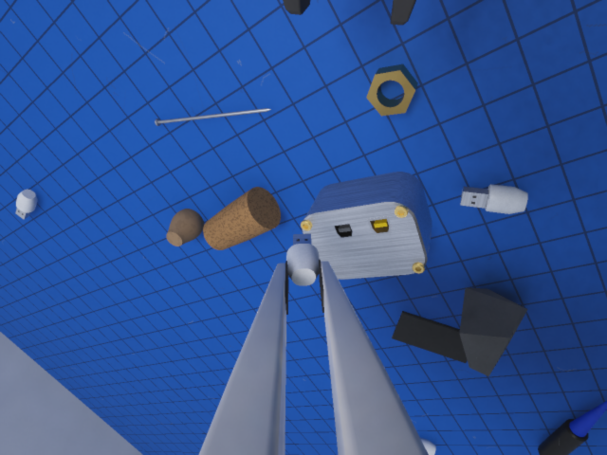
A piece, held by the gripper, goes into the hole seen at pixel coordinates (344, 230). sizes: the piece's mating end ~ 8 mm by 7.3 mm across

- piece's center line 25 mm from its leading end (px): [303, 271]
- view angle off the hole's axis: 39 degrees
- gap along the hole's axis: 30.3 mm
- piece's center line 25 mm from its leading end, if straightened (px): [282, 278]
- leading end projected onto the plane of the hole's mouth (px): [321, 204]
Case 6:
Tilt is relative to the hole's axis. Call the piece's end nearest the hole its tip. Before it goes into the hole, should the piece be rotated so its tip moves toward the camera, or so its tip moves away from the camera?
It should be rotated so its tip moves toward the camera.
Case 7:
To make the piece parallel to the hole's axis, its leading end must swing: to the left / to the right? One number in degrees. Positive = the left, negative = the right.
-15
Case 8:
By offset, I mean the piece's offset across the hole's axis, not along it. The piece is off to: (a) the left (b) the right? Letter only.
a
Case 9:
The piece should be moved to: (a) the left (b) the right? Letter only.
b
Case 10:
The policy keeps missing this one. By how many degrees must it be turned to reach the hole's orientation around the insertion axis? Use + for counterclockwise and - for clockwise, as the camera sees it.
19°
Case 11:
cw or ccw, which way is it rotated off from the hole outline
cw
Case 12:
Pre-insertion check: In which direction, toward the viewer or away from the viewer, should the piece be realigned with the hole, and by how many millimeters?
Away from the viewer, 9.1 mm
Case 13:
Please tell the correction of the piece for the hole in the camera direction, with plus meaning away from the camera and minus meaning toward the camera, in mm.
+9.1 mm
